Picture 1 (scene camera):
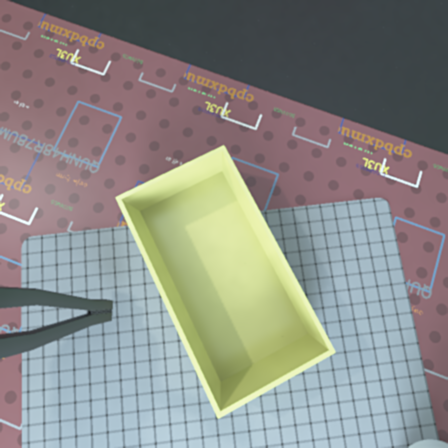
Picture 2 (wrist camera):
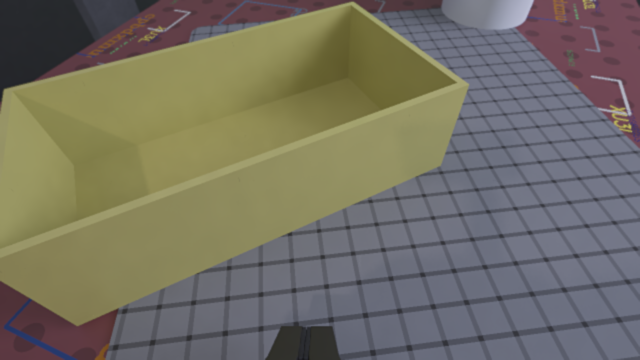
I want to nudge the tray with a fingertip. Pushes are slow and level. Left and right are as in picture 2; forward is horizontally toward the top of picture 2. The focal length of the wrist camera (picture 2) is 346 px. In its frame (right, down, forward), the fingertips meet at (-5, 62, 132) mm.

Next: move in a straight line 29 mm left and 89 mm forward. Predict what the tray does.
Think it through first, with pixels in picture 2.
The push goes from (307, 342) to (258, 171).
In picture 2, it goes mostly up.
The center of mass is at (245, 141).
The push's line passes through the center of mass.
Pushing up, through the center of mass, slides it with almost no turn.
Answer: It slides along with almost no turn.

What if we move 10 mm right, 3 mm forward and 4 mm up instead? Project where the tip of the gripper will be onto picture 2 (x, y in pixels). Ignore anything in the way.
(331, 329)

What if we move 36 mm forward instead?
(309, 257)

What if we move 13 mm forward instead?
(307, 307)
